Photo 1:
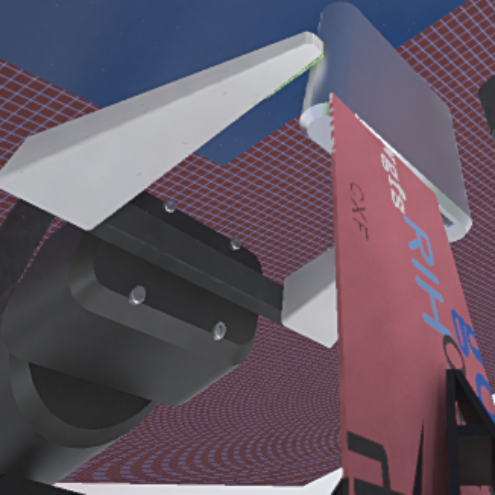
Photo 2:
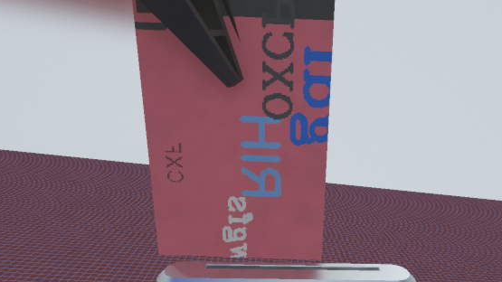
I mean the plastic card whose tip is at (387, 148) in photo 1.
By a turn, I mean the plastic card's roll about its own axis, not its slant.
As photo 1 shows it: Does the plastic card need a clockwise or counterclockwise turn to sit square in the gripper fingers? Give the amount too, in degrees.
31° clockwise
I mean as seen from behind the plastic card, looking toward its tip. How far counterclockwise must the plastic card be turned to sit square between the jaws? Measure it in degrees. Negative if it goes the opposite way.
-31
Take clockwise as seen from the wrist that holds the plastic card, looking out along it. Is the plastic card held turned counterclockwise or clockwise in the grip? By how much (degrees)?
31° counterclockwise
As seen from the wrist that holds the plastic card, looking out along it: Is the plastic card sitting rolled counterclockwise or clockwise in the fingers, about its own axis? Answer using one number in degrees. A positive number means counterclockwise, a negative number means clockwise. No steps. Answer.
31
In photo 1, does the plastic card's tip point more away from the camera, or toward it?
away
